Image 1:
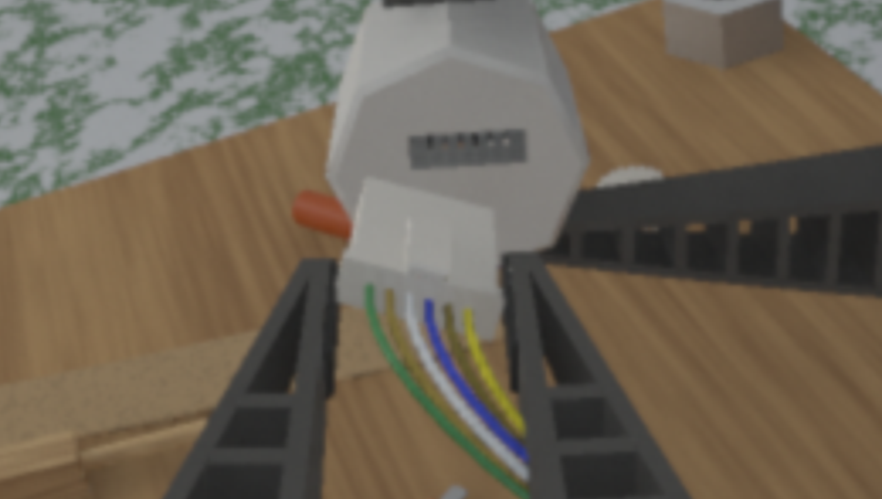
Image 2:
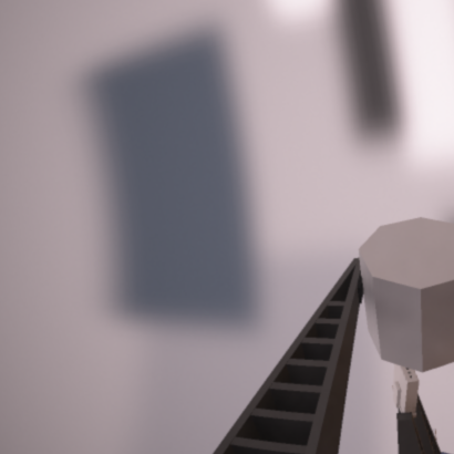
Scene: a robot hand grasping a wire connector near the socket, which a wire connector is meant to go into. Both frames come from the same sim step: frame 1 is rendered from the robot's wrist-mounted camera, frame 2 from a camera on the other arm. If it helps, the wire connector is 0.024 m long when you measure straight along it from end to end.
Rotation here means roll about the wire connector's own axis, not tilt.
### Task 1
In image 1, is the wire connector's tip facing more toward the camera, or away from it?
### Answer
away
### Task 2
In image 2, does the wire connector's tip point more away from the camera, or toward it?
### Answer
toward
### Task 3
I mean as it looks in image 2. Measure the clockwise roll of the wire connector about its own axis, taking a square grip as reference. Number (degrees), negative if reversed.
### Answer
-17
